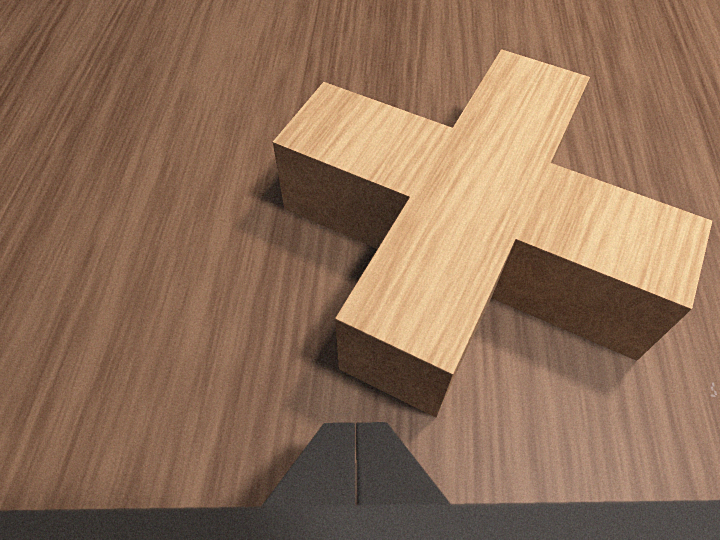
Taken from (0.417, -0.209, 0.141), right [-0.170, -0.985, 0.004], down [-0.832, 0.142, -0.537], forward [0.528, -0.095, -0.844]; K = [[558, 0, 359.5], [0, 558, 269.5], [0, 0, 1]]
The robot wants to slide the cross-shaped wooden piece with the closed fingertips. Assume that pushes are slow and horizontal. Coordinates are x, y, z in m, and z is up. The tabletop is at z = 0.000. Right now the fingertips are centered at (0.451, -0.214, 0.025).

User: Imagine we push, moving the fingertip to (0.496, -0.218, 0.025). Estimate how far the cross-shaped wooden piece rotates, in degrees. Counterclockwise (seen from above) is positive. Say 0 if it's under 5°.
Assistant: -17
